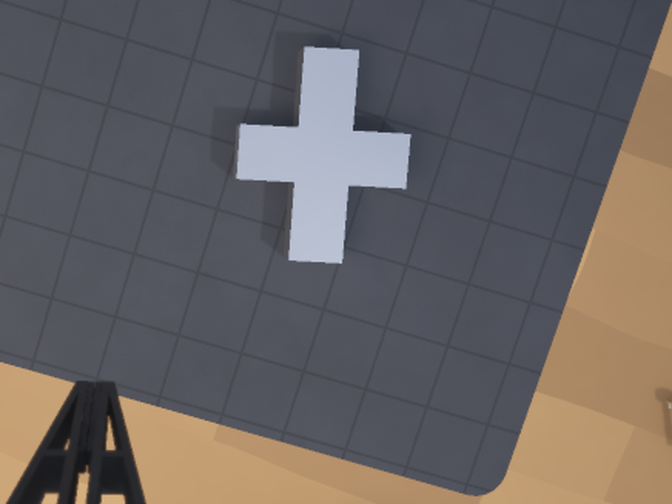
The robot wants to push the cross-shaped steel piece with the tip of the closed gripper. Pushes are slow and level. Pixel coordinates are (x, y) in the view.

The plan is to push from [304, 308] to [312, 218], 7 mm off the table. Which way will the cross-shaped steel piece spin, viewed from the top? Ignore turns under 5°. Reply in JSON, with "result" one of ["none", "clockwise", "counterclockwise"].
{"result": "none"}
